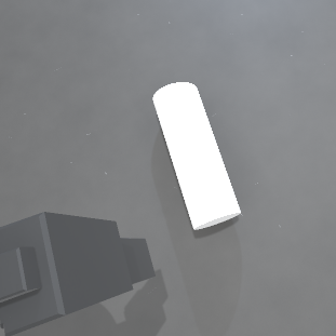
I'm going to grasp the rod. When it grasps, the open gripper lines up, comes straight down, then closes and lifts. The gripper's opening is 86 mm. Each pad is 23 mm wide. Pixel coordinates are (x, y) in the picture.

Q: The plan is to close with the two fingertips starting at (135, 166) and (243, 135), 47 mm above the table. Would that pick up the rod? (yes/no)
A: no
